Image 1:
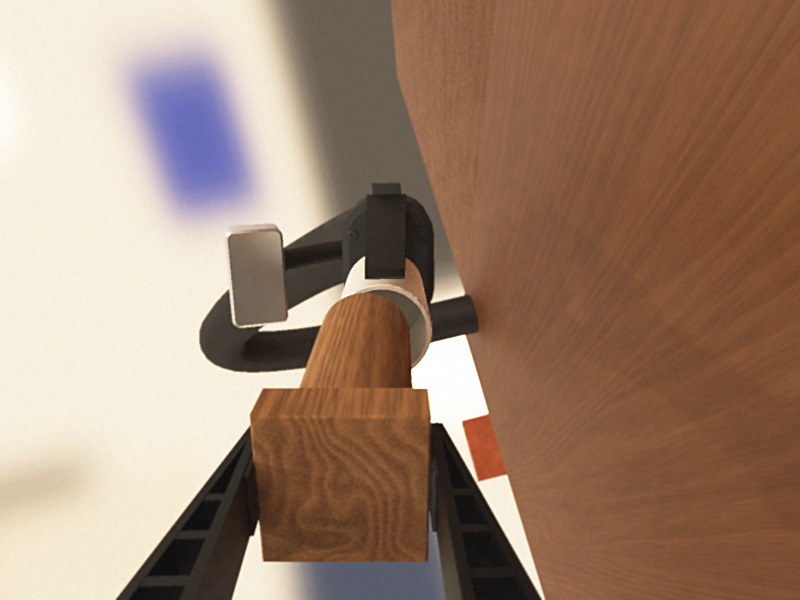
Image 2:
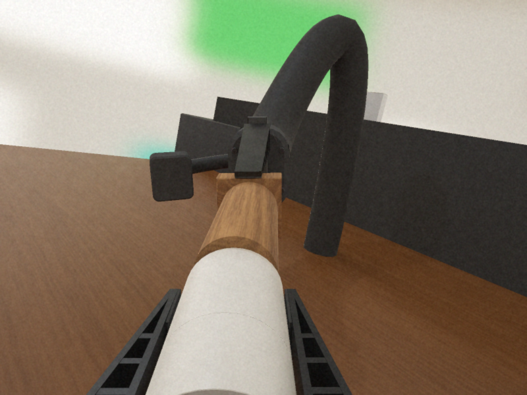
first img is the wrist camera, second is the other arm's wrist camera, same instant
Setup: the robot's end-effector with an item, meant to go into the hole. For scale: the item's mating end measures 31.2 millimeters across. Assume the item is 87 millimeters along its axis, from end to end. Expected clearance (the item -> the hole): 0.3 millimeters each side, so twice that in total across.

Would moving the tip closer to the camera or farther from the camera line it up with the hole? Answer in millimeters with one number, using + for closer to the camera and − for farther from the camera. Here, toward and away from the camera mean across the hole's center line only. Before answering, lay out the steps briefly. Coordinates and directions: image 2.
Image 2: tip at (235, 276), hole at (234, 291)
Image 1: tip at (365, 335), hole at (382, 333)
Let g be the gap along the axis, d the offset away from image 2's camera, and s the offset to the right in image 2
s ≈ -0.2 mm
In image 2 it looks 5.5 mm out along the axis: 0.51 g - 0.86 d = 5.5
In image 1 it looks -5.9 mm across the axis (right is positive): 0.98 d + 0.19 s = -5.9
Solving: g = 0.7 mm, d = -6.0 mm
Final answer: -6.0
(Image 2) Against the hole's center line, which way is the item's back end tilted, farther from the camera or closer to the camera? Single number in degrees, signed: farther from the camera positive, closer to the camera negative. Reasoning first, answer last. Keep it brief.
Tip at (235, 276)
50 mm back along its center line: (246, 225)
If it were straight, that would be at (241, 226)
The difference has a component of 1.2 px closer to the camera
At about 1.91 px/mm, that's 1.2 / 1.91 = 0.6 mm
Its back end leans asin(0.6 / 50) = 1° that way, so its tip points farther from the camera
Final answer: -1
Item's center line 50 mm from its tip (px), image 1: (355, 404)
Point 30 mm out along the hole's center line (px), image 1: (380, 364)
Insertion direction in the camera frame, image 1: [-0.01, -0.26, 0.97]
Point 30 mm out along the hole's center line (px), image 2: (238, 255)
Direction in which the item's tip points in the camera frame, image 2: [-0.03, 0.29, -0.96]
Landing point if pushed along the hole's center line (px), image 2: (235, 277)
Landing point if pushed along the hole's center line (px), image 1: (365, 334)
